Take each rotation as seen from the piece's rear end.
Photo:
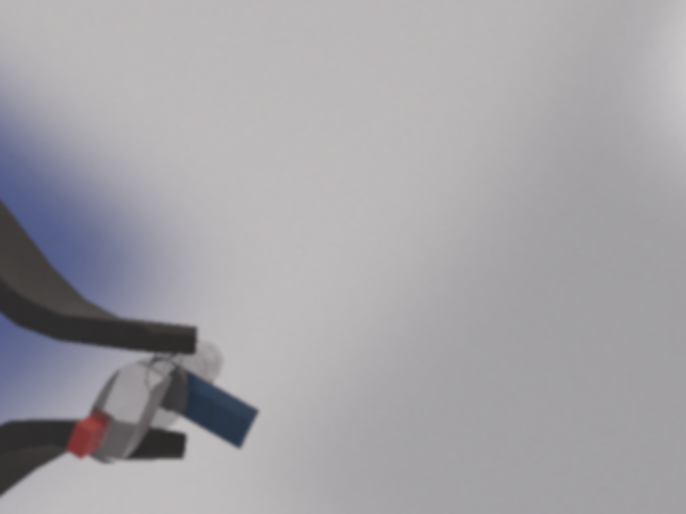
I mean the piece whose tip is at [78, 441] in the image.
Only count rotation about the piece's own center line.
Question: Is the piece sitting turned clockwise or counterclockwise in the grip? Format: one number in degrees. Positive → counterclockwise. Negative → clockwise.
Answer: 22.6
